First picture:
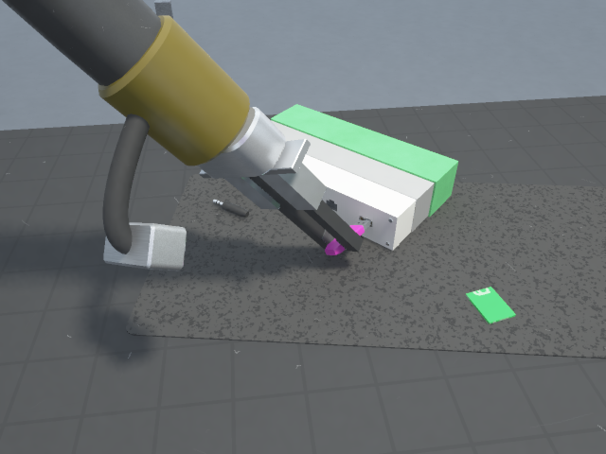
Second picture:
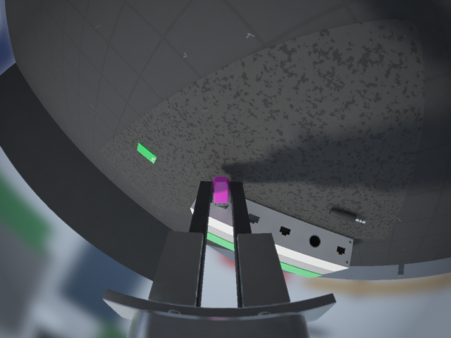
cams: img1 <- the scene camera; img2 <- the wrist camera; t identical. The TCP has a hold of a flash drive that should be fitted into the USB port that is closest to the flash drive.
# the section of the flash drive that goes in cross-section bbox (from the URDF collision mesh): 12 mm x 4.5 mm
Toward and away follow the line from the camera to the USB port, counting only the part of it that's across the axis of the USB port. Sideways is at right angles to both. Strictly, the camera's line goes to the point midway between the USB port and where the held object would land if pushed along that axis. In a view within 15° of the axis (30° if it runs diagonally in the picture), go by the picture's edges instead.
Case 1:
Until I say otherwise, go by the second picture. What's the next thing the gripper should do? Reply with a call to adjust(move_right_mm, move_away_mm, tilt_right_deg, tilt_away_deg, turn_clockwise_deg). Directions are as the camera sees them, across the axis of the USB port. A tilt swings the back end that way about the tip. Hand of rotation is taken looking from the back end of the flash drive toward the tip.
adjust(-0.1, -0.1, 2, 2, 24)
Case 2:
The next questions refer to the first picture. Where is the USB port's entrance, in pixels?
x=366, y=221
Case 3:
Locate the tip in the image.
x=365, y=222
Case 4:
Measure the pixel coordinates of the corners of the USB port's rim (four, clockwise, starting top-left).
x=360, y=216, x=372, y=221, x=371, y=226, x=359, y=220
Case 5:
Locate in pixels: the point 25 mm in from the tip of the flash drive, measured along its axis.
x=349, y=235
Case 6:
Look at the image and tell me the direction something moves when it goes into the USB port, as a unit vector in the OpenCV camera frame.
[0.63, -0.49, 0.60]
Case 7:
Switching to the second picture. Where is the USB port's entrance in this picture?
x=221, y=204
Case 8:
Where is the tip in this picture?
x=221, y=204
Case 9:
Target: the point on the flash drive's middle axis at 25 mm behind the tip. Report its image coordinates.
x=221, y=194
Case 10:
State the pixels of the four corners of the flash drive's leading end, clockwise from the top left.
x=216, y=202, x=227, y=202, x=227, y=206, x=216, y=206
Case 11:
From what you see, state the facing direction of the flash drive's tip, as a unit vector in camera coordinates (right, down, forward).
[0.00, 0.57, 0.82]
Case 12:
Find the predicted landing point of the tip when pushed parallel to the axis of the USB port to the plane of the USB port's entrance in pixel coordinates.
x=221, y=204
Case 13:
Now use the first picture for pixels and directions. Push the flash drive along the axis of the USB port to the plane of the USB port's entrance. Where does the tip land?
x=366, y=221
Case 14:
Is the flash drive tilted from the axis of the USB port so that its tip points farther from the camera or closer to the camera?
farther
